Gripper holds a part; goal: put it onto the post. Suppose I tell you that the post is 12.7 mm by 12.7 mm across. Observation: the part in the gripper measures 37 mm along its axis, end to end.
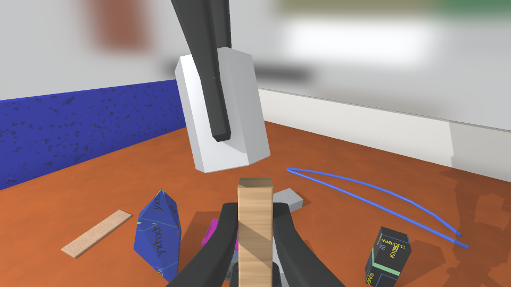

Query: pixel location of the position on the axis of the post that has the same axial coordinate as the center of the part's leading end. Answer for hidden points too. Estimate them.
(255, 161)

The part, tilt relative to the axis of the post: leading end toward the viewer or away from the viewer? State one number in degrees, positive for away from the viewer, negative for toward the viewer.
-4

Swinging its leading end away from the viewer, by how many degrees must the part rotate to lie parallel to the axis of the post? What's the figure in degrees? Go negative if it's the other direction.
4

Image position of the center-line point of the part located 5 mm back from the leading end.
(230, 149)

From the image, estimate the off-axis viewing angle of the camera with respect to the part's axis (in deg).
82 degrees

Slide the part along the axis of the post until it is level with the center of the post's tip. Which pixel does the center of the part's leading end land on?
(233, 184)

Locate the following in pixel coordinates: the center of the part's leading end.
(232, 162)

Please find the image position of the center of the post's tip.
(255, 182)

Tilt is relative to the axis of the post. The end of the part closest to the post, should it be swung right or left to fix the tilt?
It should be swung left.

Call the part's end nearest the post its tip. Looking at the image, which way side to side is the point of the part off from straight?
Right

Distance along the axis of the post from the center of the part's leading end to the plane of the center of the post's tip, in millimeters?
8.1 mm

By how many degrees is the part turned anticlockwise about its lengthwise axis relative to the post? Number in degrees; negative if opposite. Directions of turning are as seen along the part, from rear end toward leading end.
-2
